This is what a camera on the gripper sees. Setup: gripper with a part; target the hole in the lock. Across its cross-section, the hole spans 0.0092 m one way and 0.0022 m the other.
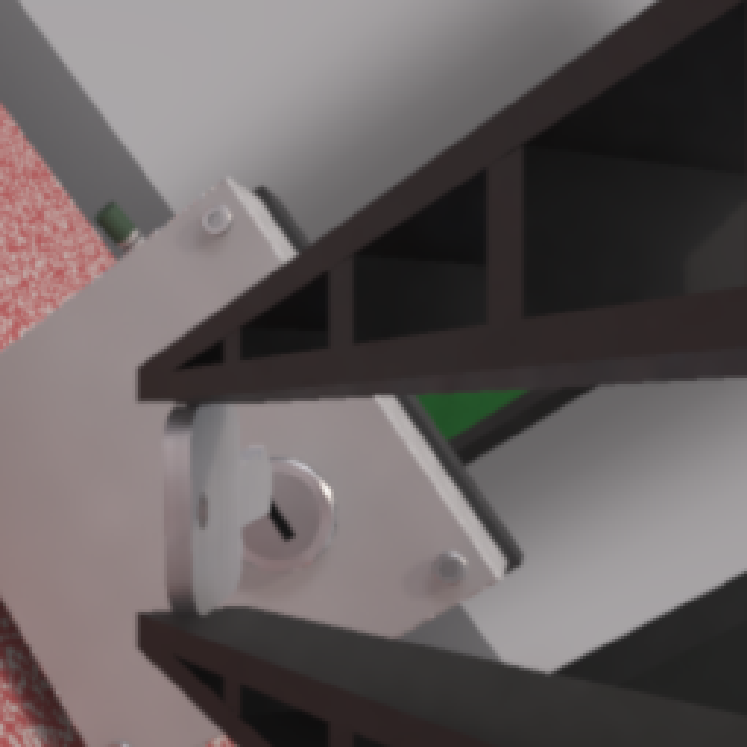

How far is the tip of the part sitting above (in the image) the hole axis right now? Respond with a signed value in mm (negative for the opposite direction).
9

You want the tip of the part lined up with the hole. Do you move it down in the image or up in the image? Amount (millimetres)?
9 mm down

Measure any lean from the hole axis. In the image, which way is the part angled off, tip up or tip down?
Tip up

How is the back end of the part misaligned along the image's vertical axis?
Tilted down

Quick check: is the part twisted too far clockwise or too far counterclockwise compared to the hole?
clockwise

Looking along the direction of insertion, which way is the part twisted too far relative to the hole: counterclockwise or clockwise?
clockwise

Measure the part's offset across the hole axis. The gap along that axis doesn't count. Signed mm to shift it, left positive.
7 mm

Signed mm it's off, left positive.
-7 mm
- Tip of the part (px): [266, 476]
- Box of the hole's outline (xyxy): [255, 488, 296, 542]
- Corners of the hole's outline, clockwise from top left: [255, 495], [266, 488], [296, 535], [285, 542]
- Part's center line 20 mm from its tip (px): [230, 492]
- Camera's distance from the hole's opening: 19.1 cm

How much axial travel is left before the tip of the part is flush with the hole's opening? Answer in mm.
Unclear from nearly end-on: roughly 24 to 44 mm. A side view would settle it.
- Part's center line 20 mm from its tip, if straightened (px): [227, 486]
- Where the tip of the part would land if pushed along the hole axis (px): [315, 463]
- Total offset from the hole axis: 11 mm
